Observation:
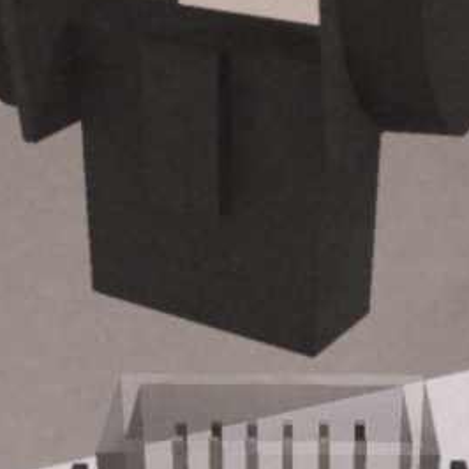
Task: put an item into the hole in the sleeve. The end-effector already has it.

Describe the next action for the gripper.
Swing the item's back end 3.5 degrees away from the camera, pivoting on its leading end. Roll it 30.0 degrees counterclockwise, as seen from its back end. Move the item 2.7 mm right and 4.3 mm towards the camera. Then push it straight in.

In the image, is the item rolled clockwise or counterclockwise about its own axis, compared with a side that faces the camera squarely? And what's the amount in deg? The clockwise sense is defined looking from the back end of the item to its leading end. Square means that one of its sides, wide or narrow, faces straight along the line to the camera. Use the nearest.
33.4 degrees clockwise
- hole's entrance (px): x=269, y=411
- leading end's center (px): x=228, y=305
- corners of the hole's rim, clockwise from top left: x=140, y=383, x=403, y=385, x=412, y=442, x=124, y=440
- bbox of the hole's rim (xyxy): [124, 383, 412, 442]
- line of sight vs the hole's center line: 62.1 degrees
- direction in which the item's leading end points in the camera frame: [-0.01, 0.87, 0.50]
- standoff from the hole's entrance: 6.1 mm
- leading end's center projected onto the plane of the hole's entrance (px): x=230, y=384
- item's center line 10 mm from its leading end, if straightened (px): x=225, y=163
